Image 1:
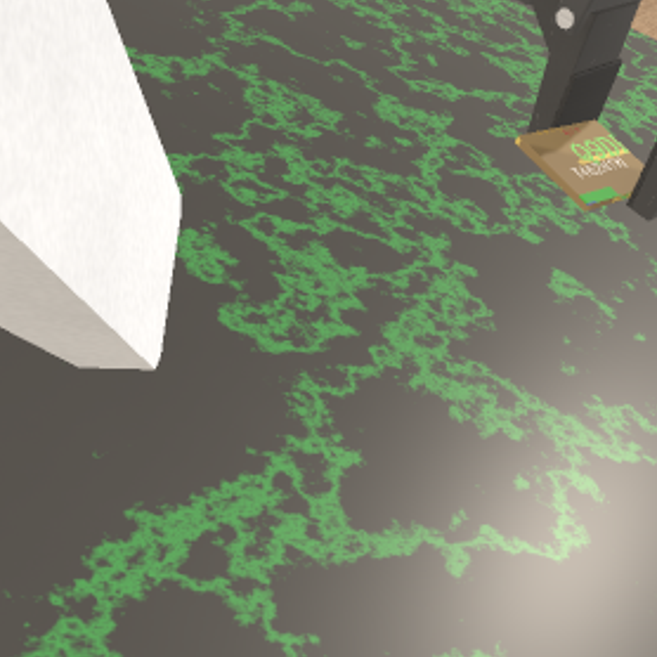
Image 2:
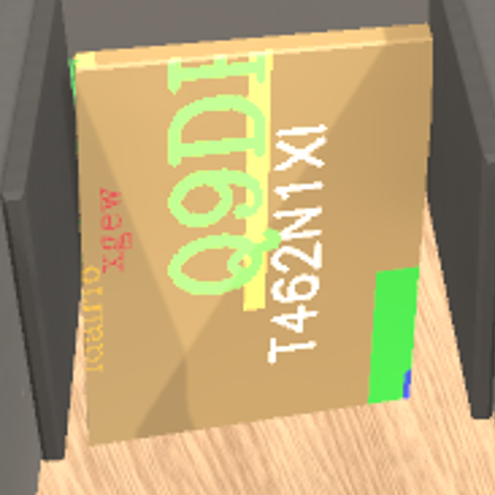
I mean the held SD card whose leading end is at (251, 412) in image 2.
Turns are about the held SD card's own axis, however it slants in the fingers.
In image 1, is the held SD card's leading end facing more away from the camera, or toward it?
toward
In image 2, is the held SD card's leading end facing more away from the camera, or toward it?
away
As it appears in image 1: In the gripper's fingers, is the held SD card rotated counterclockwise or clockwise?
clockwise
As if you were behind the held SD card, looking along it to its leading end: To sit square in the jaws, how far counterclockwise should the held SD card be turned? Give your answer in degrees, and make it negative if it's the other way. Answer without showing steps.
-7.4
